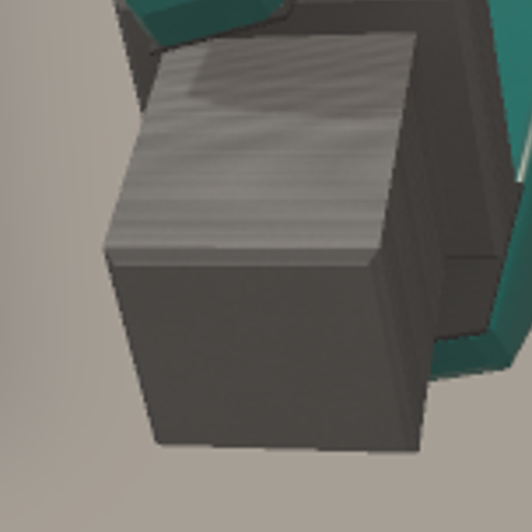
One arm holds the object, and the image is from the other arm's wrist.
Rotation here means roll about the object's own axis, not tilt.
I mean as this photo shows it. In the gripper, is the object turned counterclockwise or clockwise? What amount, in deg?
Clockwise, 19 degrees
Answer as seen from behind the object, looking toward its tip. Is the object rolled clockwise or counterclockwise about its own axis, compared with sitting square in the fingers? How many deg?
Counterclockwise, 19 degrees
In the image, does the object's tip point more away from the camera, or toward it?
Toward
